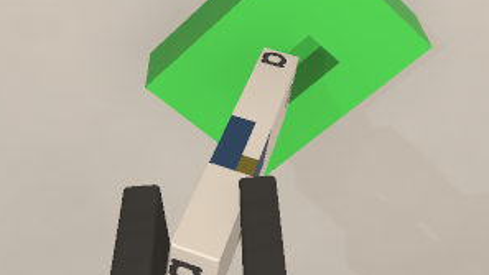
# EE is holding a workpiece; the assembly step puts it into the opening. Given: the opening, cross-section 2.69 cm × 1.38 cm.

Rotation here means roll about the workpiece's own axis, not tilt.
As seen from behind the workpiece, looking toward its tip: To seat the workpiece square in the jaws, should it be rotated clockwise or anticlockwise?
Anticlockwise
